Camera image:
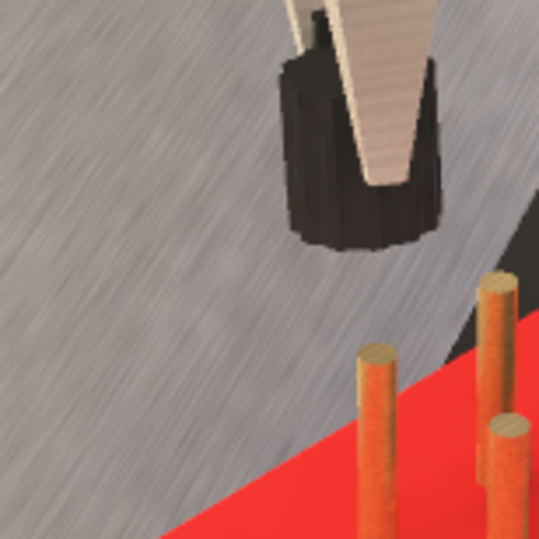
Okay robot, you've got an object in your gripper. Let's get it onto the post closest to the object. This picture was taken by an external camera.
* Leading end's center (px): x=366, y=220
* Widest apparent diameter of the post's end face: 40 px
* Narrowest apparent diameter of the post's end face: 23 px
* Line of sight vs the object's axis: 66°
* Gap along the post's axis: 22.4 mm
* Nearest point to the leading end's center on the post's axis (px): x=376, y=218
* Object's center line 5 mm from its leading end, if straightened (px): x=365, y=188

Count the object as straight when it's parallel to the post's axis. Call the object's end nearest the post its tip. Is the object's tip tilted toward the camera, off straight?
Yes.

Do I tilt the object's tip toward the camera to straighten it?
No.
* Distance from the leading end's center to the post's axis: 1.5 mm
